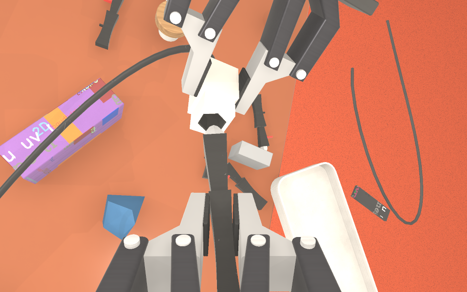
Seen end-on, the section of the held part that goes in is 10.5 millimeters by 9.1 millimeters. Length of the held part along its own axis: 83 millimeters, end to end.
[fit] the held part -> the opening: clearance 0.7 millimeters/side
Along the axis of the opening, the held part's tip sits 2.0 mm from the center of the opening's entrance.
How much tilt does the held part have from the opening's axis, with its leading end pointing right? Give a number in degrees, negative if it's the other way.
-6
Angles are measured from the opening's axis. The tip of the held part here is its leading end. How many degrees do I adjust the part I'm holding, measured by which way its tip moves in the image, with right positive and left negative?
6°
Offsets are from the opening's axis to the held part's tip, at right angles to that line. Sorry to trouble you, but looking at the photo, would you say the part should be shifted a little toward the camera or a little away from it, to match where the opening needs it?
toward
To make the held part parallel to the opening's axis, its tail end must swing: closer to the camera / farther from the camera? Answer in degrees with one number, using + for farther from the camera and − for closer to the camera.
-4
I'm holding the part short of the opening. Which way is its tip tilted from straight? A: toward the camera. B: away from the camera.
A
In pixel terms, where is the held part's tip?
[213, 128]
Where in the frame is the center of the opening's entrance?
[212, 122]
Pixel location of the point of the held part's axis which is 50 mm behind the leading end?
[222, 231]
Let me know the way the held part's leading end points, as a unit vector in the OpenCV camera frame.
[-0.11, -0.81, 0.58]
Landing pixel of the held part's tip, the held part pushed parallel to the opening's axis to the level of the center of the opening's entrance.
[213, 125]
